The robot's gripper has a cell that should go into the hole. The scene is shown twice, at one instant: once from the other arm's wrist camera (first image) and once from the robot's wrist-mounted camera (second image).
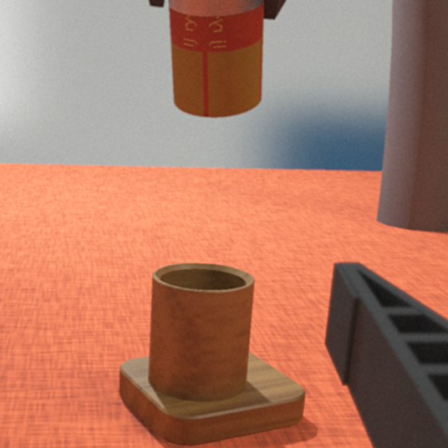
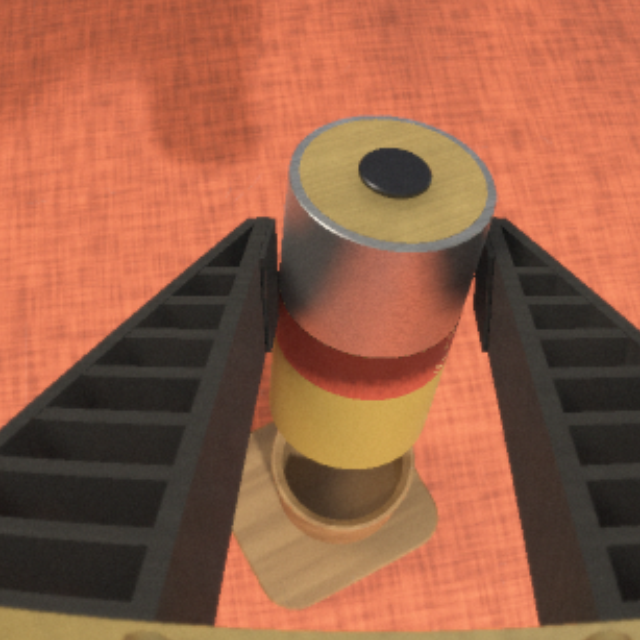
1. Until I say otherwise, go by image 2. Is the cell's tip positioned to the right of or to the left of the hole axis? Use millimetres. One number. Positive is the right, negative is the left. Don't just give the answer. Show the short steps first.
Tip at (348, 402), hole at (343, 459)
Gap along the axis ≈ 69.2 mm
Pushed straight in, it lands at (338, 461)
Its miss has a component of 4.5 px to the left
Scale that way ≈ 3.5 px/mm
Offset = 4.5 / 3.5 = 1.3 mm
=> -1.3
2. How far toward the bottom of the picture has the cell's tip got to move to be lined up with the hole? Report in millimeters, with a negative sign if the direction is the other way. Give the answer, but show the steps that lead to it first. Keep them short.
Tip at (348, 402), hole at (343, 459)
Gap along the axis ≈ 69.2 mm
Pushed straight in, it lands at (338, 461)
Its miss has a component of 2.4 px toward the bottom of the picture
Scale that way ≈ 3.41 px/mm
Offset = 2.4 / 3.41 = 0.7 mm
=> -0.7
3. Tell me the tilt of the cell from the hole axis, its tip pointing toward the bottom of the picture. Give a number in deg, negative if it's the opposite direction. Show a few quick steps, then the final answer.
Tip at (348, 402)
50 mm back along its center line: (384, 227)
If it were straight, that would be at (361, 320)
The difference has a component of 102.5 px toward the top of the picture
At about 5.82 px/mm, that's 102.5 / 5.82 = 17.6 mm
Its rear end leans asin(17.6 / 50) = 21° that way, so its tip points toward the bottom of the picture
=> 21
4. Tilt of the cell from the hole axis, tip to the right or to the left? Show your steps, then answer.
Tip at (348, 402)
50 mm back along its center line: (384, 227)
If it were straight, that would be at (361, 320)
The difference has a component of 23.6 px to the right
At about 6.32 px/mm, that's 23.6 / 6.32 = 3.7 mm
Its rear end leans asin(3.7 / 50) = 4° that way, so its tip points to the left
=> left
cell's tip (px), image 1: (217, 99)
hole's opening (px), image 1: (203, 275)
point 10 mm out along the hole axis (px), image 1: (204, 251)
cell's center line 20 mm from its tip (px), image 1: (216, 46)
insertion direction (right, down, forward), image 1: [-0.03, 0.95, 0.31]
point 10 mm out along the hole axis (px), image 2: (344, 452)
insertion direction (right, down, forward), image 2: [-0.07, 0.41, 0.91]
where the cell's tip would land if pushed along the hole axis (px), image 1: (206, 275)
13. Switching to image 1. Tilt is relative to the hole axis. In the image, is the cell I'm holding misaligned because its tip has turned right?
Yes
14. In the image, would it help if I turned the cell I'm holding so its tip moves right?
No
